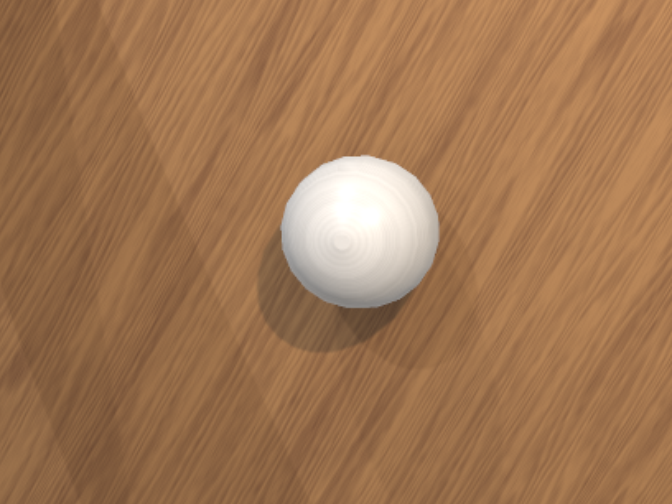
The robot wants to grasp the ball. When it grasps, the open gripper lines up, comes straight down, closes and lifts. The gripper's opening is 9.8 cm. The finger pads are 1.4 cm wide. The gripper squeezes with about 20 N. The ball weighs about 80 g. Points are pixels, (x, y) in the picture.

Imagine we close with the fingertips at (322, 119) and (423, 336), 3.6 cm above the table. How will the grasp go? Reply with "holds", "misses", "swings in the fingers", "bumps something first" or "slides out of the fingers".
holds
